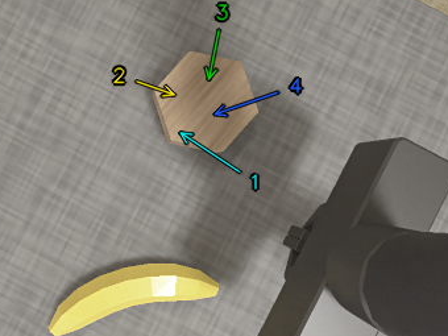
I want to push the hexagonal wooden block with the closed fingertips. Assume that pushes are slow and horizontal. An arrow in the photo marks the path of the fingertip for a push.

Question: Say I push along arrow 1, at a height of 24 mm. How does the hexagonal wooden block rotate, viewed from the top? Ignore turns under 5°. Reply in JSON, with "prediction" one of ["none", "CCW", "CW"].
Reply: {"prediction": "CW"}
